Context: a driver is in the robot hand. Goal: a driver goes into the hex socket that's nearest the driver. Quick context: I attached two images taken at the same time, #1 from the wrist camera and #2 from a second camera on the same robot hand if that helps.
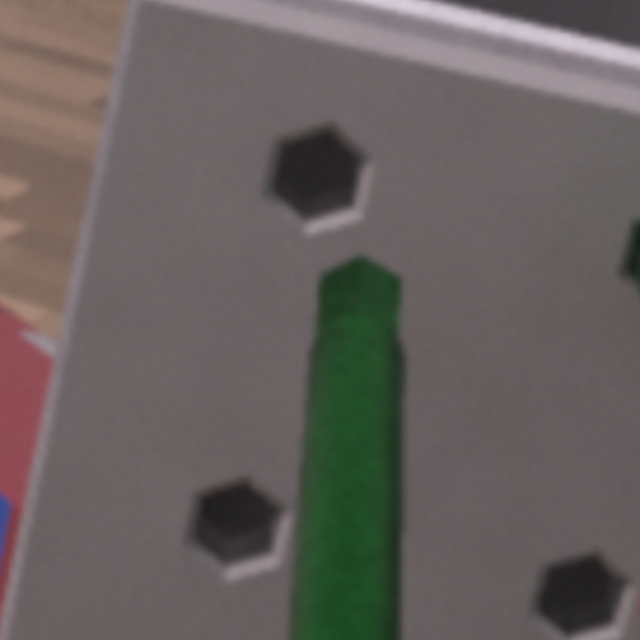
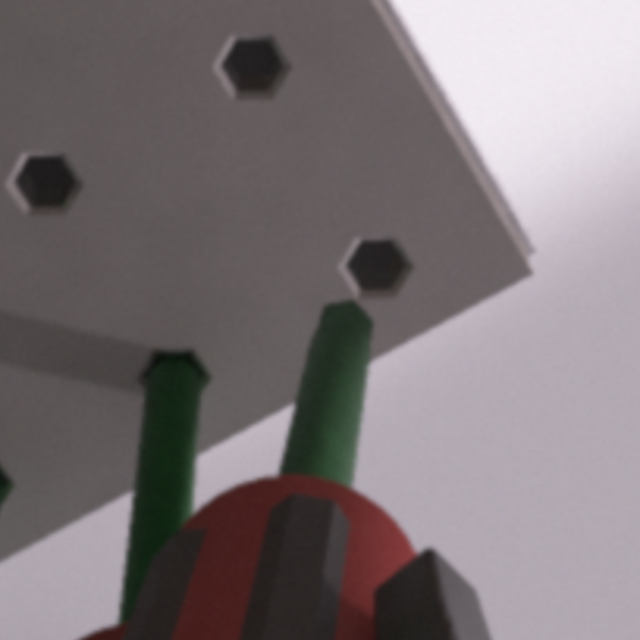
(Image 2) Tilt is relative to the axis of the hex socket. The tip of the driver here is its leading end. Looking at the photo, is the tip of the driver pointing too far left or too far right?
It's pointing too far right.
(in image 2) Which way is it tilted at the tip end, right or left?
right
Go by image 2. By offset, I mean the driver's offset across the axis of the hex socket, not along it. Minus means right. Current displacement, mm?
4.1 mm
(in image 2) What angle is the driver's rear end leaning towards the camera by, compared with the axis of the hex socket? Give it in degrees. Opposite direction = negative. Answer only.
9
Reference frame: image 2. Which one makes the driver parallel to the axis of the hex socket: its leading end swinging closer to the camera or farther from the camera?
closer
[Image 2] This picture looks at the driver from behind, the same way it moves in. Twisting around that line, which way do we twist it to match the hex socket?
Clockwise.
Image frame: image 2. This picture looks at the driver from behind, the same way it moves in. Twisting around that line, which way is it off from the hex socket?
Counterclockwise.
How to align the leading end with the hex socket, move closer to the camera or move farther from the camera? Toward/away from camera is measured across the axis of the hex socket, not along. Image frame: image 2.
farther
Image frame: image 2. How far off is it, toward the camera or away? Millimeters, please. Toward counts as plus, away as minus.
+1.1 mm
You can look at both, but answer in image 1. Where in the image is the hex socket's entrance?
(318, 179)
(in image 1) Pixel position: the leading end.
(359, 294)
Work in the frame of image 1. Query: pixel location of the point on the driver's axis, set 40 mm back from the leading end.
(346, 593)
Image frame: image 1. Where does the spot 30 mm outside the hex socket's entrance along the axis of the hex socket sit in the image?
(321, 291)
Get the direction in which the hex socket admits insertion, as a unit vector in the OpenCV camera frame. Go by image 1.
[-0.06, -0.35, 0.93]
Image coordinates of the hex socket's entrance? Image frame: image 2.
(376, 267)
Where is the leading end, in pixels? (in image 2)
(344, 325)
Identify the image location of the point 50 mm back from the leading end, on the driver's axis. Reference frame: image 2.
(316, 475)
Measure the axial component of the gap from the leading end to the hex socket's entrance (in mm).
18.6 mm
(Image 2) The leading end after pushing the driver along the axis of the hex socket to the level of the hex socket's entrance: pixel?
(338, 262)
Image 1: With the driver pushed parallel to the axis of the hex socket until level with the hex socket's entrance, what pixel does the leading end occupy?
(354, 225)
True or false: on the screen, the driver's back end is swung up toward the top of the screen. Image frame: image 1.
False
